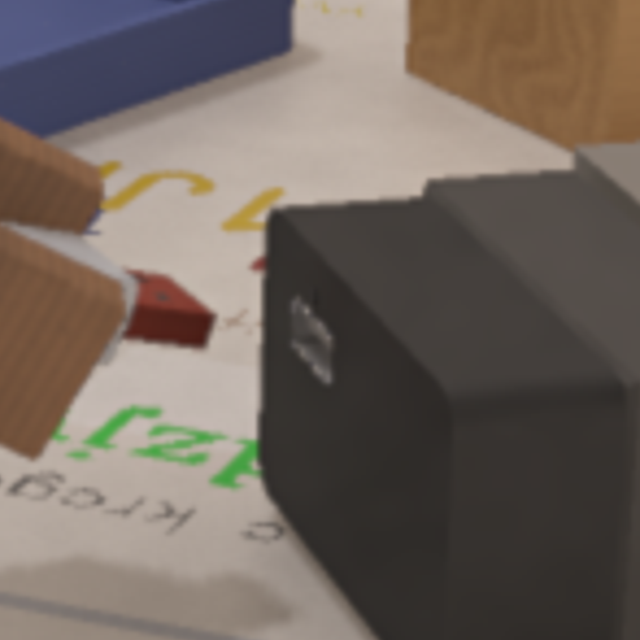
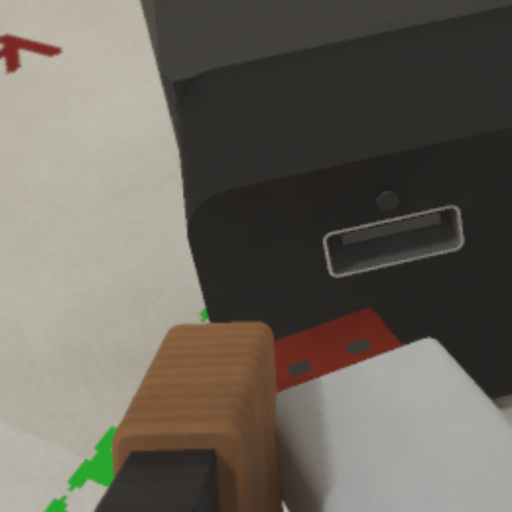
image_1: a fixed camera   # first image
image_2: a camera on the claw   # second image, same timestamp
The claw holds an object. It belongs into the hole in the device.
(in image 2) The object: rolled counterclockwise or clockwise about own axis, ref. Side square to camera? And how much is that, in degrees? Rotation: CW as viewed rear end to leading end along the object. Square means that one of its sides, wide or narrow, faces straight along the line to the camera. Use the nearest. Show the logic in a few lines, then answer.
Across its leading end, its midline runs from (247, 373) to (375, 327)
Square to the camera, that would run from (256, 394) to (367, 307)
So it's rolled about 21° clockwise
Answer: clockwise, 21°
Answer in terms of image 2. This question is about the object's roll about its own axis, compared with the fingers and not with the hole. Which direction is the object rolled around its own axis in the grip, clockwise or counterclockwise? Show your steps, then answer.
Across its leading end, its midline runs from (247, 373) to (375, 327)
Square in the fingers, that would run from (246, 366) to (376, 335)
So it's rolled about 7° counterclockwise
Answer: counterclockwise
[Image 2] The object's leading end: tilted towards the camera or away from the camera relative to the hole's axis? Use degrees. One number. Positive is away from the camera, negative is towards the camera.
17
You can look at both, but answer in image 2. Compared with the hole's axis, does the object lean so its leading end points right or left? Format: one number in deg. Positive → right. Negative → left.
-14
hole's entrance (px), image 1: (312, 340)
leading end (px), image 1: (187, 312)
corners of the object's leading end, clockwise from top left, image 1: (167, 273), (219, 315), (207, 352), (155, 310)
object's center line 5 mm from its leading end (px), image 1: (150, 307)
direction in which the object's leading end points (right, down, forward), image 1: [0.74, 0.11, 0.66]
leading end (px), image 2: (312, 350)
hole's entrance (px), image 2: (394, 241)
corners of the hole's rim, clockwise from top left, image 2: (325, 235), (456, 206), (461, 246), (332, 275)
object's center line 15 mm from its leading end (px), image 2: (374, 438)
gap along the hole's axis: 11.6 mm
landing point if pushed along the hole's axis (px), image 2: (294, 257)
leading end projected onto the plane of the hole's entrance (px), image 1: (286, 304)
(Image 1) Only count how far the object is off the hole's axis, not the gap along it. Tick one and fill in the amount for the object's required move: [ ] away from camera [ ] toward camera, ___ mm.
Toward camera, 8.6 mm
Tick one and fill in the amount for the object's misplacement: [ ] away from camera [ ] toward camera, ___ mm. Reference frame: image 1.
Away from camera, 8.6 mm
